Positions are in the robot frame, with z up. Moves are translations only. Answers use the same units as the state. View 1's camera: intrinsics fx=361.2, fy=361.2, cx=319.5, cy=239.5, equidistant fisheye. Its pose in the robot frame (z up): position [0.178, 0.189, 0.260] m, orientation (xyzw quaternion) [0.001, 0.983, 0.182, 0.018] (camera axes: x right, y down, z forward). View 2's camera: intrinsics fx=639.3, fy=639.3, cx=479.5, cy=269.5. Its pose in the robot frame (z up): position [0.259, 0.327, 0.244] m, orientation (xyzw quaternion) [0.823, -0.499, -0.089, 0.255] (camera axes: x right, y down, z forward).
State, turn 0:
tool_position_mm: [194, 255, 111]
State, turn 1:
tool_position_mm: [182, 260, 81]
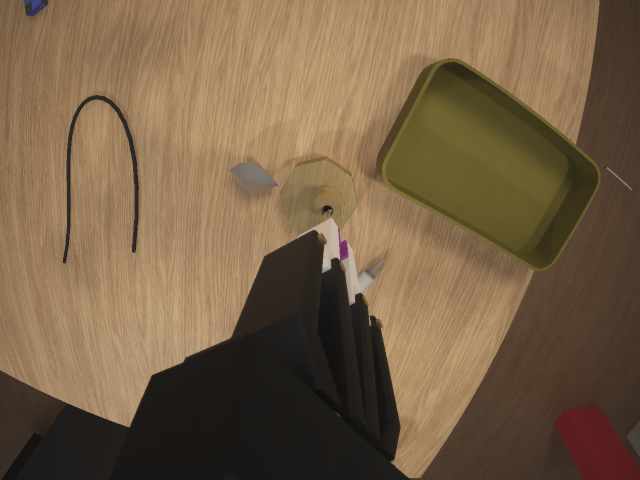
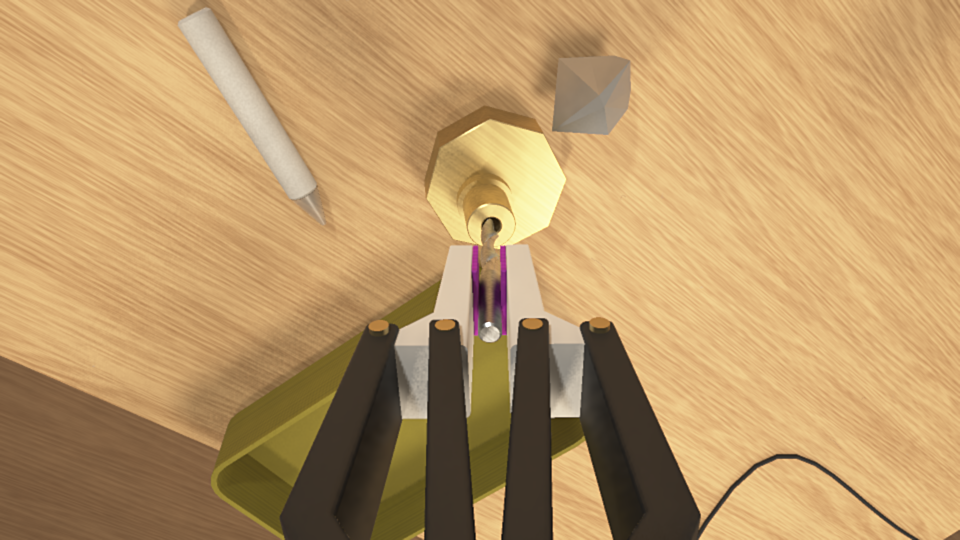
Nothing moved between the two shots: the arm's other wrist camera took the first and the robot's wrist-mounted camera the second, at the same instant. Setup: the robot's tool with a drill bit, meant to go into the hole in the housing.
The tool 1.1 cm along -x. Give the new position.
[171, 260, 81]
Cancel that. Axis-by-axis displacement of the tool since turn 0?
[-12, 5, -30]
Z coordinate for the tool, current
81
